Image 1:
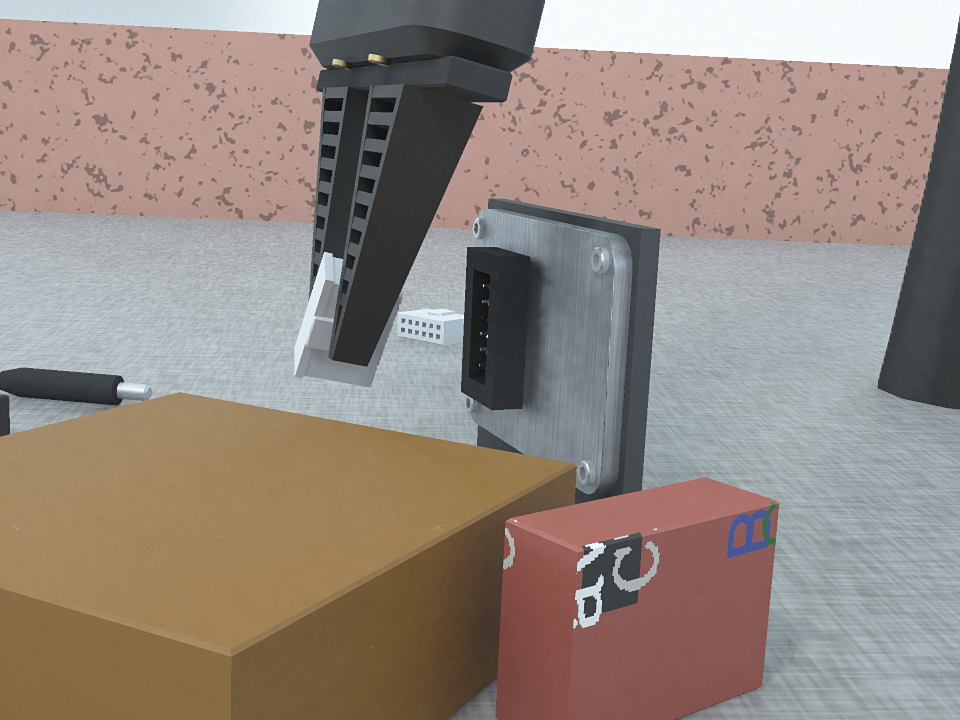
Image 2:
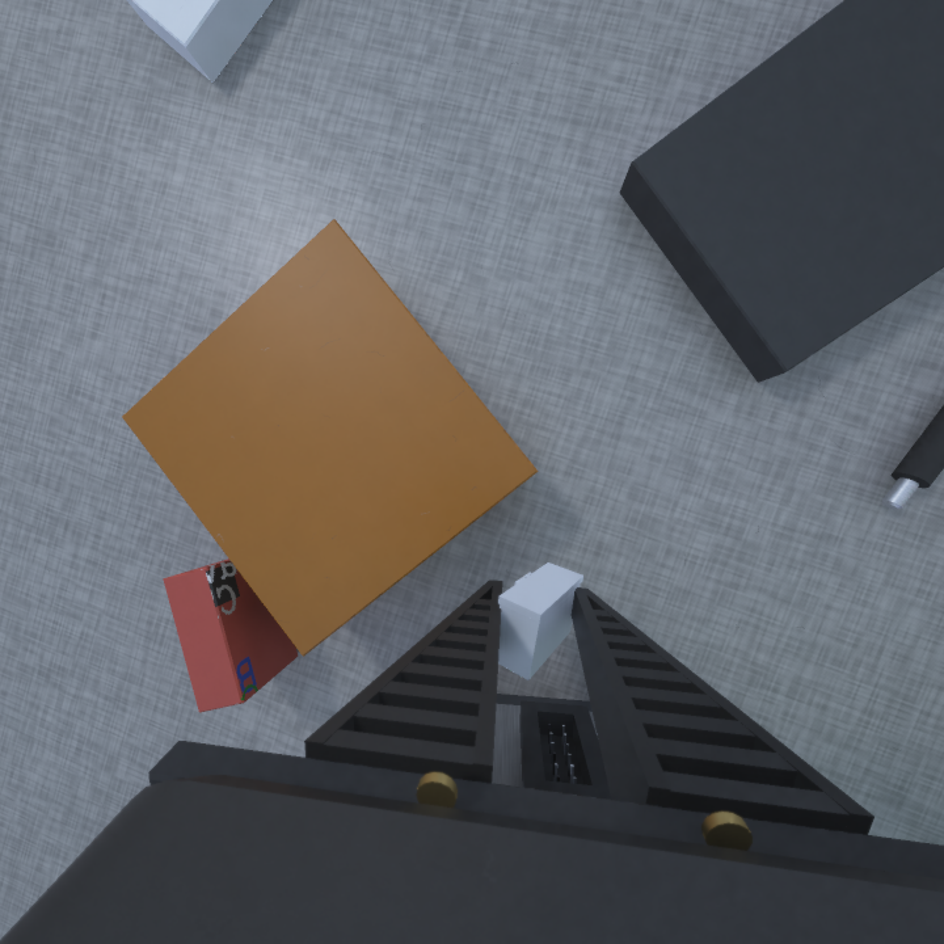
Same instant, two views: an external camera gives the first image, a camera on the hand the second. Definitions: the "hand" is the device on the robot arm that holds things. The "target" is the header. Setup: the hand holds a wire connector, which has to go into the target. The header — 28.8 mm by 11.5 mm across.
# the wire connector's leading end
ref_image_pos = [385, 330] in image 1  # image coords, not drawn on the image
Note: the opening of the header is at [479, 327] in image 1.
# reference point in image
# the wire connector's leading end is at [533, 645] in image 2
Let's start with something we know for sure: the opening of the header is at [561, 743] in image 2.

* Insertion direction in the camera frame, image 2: [-0.02, 1.00, 0.03]
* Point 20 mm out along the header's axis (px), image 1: [406, 328]
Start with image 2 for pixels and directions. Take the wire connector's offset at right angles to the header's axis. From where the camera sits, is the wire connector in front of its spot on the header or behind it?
in front
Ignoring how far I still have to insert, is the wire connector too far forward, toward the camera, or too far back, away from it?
It's too far forward.
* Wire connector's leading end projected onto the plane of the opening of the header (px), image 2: [530, 743]
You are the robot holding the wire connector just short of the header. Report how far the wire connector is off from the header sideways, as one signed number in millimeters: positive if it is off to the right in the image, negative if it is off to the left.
-8.5 mm
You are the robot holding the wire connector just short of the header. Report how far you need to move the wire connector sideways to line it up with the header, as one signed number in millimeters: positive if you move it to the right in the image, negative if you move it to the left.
+8.5 mm
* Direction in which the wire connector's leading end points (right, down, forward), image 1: [0.94, 0.18, 0.30]
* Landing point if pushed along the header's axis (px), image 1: [492, 327]
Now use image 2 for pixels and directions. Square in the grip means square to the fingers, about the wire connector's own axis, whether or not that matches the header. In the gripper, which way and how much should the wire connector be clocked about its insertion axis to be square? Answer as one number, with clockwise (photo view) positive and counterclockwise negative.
-29.0°
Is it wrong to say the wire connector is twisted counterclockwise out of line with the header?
Yes
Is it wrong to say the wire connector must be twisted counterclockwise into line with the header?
No
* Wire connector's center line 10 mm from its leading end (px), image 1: [345, 322]
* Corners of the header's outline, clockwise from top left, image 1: [473, 268], [490, 274], [485, 385], [468, 376]
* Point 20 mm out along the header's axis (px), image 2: [563, 674]
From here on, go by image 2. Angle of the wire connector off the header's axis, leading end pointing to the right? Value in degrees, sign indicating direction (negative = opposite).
-8.1
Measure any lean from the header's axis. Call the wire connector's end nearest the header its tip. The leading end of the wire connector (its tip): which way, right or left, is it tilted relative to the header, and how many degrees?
Left, 8.1°
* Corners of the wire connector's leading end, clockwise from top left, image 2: [491, 660], [537, 617], [570, 632], [528, 681]
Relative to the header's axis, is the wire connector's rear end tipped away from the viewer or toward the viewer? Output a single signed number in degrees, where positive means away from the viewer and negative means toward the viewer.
-10.2
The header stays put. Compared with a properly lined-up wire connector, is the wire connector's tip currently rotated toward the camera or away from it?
The tip is rotated 10.2° away from the camera.
